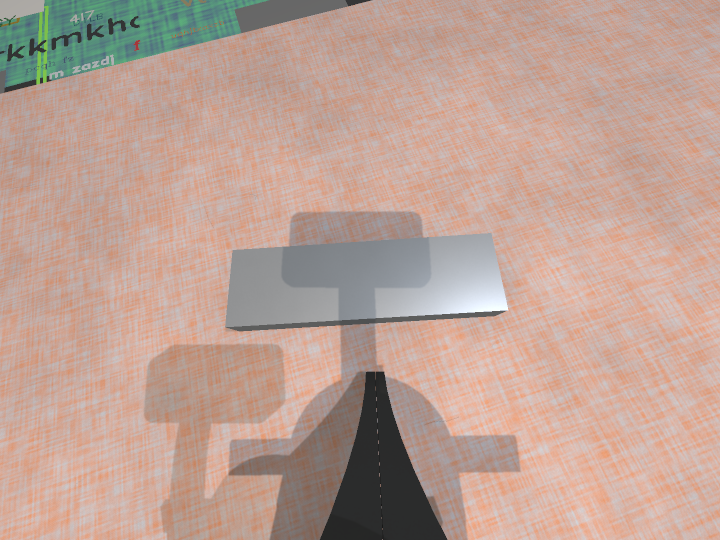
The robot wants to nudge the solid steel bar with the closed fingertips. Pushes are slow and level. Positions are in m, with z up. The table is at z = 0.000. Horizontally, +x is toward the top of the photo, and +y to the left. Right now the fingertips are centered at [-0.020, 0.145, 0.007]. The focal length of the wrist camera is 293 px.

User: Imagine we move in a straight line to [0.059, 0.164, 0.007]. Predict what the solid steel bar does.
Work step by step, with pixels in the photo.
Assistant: The push goes from [375, 377] to [340, 234].
In the photo, it goes mostly up.
The center of mass is at [363, 283].
The push's line passes left of the center of mass.
Pushing up, left of the center of mass, turns it clockwise.
Answer: It slides, and turns clockwise by about 30° (seen from above).

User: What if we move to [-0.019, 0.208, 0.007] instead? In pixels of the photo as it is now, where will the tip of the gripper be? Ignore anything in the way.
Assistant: [252, 375]

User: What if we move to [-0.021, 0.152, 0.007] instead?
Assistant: [362, 379]

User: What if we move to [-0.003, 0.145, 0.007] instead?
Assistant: [374, 342]

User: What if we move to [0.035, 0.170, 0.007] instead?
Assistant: [330, 273]

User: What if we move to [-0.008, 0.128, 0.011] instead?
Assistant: [410, 350]

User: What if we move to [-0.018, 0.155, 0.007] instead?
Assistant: [355, 373]
